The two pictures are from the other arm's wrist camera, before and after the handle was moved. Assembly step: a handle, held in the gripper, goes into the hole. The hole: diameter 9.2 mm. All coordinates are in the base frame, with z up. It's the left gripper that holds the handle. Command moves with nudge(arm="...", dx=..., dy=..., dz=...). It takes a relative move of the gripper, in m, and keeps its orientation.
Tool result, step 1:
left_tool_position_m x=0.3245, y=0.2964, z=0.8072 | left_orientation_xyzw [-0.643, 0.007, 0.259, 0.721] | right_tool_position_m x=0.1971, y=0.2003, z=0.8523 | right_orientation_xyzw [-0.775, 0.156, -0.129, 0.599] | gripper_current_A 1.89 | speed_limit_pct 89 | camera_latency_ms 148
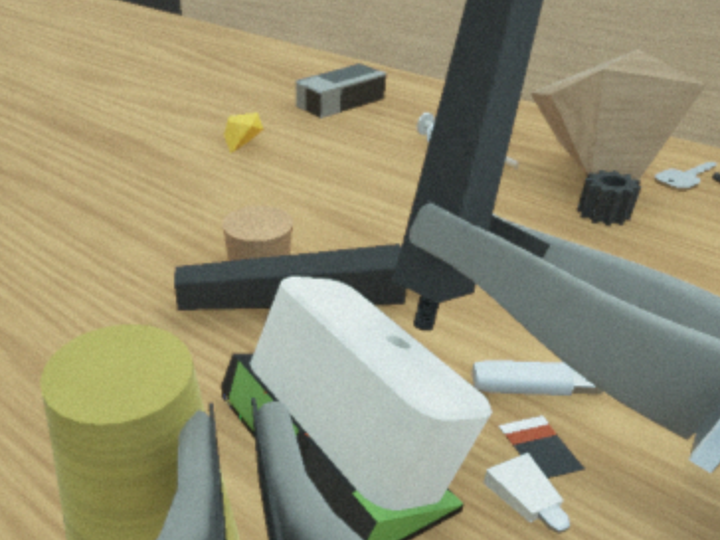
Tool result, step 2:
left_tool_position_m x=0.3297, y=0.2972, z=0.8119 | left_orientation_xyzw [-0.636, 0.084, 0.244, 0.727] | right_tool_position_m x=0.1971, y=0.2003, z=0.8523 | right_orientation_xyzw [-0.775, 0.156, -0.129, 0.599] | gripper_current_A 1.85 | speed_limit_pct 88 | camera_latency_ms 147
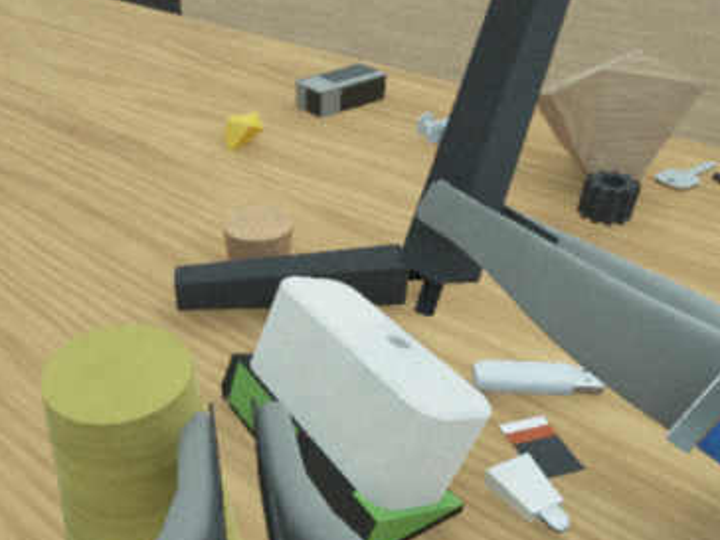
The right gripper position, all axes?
x=0.1971, y=0.2003, z=0.8523

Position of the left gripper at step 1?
x=0.3245, y=0.2964, z=0.8072
